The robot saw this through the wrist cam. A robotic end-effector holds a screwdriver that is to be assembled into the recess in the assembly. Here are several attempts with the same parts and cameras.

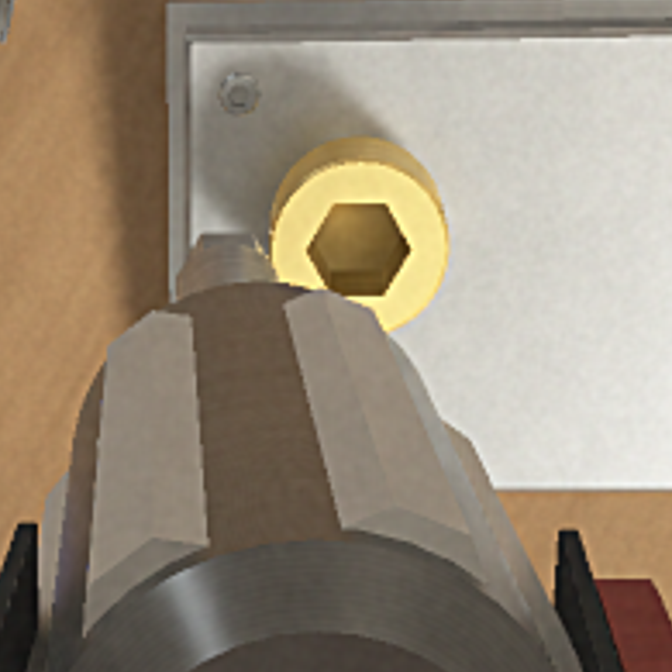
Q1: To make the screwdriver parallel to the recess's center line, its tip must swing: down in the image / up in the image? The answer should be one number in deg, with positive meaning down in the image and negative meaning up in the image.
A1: -2
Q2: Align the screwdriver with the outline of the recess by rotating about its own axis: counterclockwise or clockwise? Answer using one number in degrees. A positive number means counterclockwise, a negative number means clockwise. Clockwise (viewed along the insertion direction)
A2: 1
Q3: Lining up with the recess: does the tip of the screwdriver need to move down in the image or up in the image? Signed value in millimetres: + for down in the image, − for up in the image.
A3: -0.5
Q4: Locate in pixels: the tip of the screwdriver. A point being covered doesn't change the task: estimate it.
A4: (226, 276)

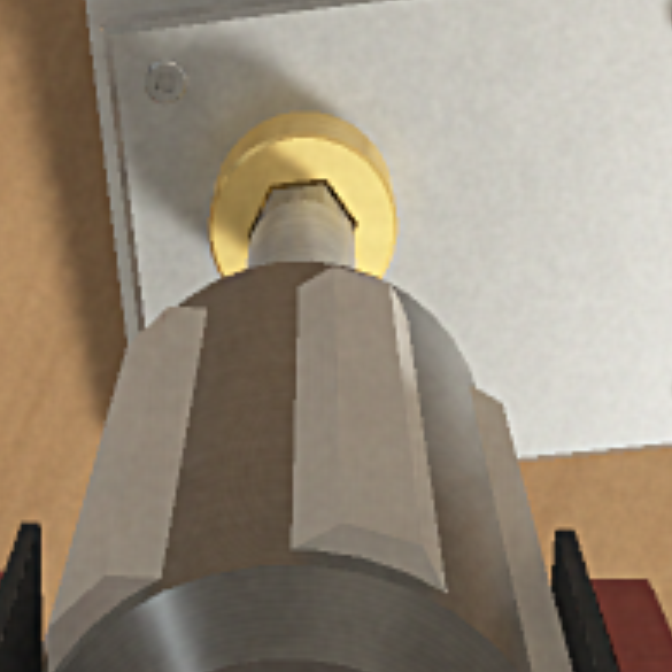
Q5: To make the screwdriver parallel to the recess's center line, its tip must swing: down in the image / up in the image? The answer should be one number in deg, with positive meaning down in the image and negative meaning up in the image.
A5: 0
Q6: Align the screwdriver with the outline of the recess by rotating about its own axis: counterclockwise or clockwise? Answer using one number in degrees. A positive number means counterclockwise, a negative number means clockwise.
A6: 0
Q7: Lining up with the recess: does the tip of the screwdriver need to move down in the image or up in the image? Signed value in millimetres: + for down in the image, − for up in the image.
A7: -0.1
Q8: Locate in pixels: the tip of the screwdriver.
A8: (302, 231)

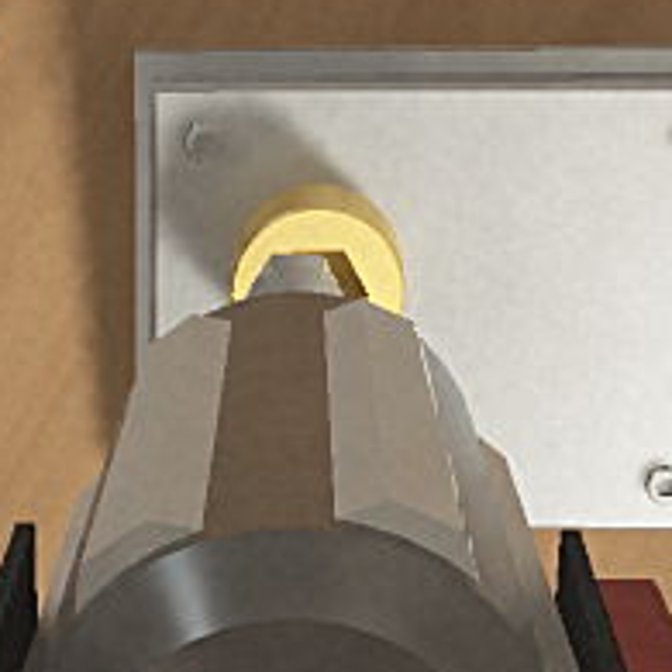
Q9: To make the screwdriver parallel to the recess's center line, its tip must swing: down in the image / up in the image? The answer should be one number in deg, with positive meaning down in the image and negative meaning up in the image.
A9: -3
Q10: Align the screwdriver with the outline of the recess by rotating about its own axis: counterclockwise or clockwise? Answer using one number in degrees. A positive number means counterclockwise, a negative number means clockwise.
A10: 2
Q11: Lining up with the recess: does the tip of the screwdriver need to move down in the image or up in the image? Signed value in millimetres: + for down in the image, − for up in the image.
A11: 2.9
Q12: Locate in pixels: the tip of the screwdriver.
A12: (294, 297)

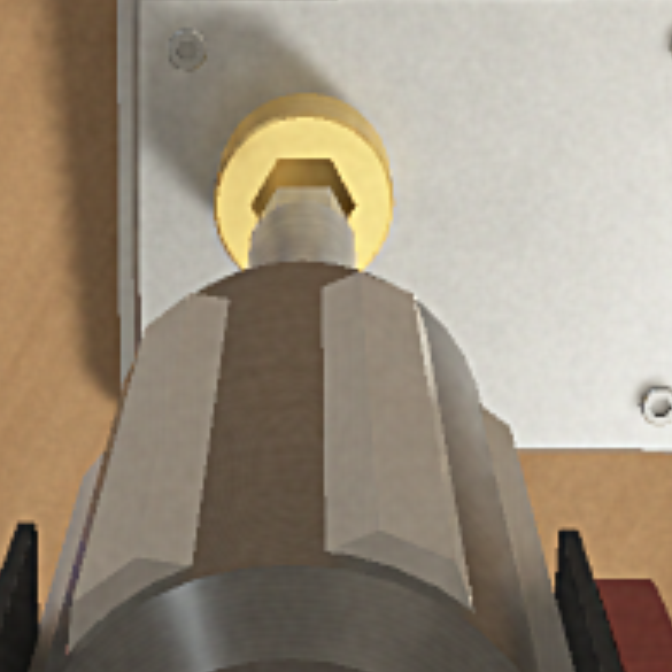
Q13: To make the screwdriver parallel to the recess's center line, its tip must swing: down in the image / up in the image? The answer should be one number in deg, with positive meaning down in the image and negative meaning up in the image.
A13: 0
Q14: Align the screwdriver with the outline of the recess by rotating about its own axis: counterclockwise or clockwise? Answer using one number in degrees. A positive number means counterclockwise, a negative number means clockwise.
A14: 0
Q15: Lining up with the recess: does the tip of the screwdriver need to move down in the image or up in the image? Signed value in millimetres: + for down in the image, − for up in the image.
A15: 0.0
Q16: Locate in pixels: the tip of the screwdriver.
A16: (302, 231)

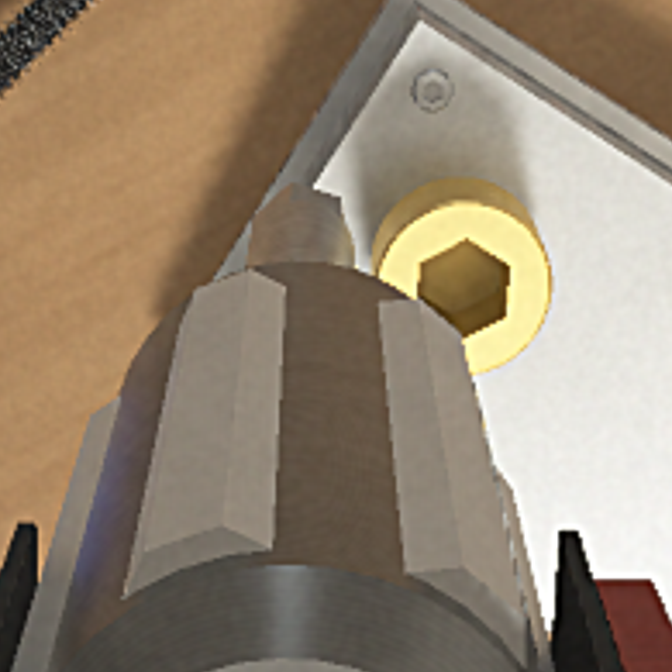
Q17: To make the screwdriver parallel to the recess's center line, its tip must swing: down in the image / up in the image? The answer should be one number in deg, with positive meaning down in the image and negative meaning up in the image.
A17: 0
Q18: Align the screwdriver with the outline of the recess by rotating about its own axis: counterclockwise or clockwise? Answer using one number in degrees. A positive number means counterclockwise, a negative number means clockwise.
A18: -15
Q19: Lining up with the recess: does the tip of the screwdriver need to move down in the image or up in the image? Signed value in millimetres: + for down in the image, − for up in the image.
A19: 8.1
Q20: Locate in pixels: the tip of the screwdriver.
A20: (301, 231)

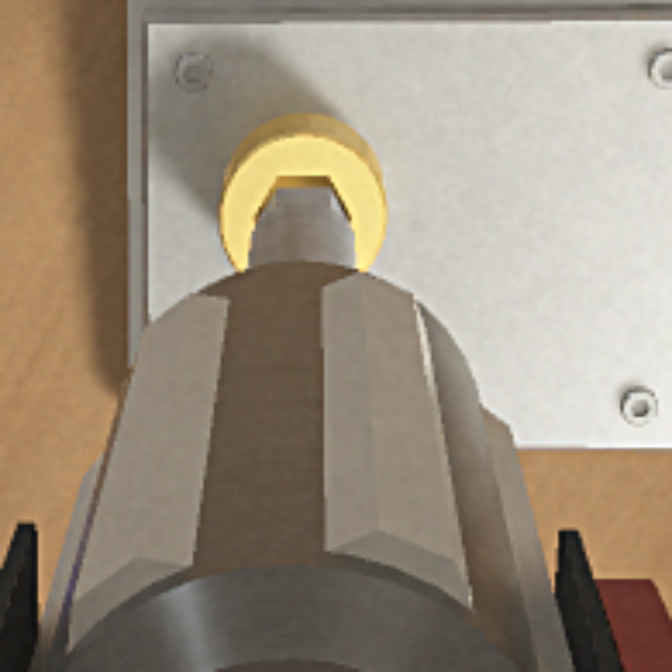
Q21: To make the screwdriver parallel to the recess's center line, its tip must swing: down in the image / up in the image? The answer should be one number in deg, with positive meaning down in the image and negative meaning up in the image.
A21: 0
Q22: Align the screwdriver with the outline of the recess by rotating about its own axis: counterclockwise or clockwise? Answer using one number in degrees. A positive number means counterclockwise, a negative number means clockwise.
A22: 0
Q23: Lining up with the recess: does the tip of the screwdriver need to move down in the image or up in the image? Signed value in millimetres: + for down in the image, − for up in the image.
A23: 4.1
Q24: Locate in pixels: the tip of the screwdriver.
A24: (302, 231)

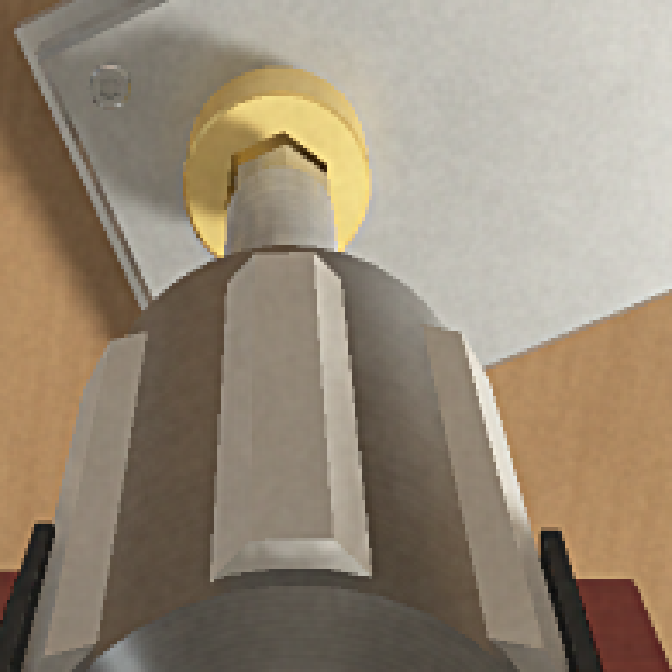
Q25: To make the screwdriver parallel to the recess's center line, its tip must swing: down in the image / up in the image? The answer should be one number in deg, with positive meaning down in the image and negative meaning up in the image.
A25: 0
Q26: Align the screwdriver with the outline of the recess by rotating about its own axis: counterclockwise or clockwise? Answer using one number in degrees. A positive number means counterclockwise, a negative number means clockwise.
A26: 0
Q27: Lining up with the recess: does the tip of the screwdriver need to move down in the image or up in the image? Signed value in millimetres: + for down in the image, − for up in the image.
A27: 0.0
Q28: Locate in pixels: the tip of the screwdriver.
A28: (279, 195)

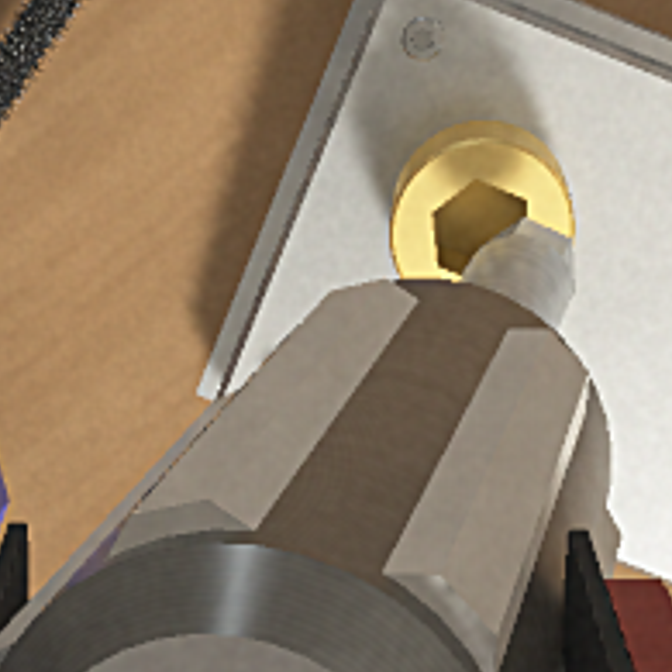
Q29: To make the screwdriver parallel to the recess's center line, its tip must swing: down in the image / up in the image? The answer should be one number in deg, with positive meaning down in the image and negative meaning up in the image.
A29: 0
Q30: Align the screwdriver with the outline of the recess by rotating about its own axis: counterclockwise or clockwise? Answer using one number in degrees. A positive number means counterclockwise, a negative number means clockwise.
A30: 1
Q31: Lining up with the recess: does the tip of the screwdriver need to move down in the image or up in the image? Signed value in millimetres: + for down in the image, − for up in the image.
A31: -1.2
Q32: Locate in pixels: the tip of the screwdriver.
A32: (528, 267)
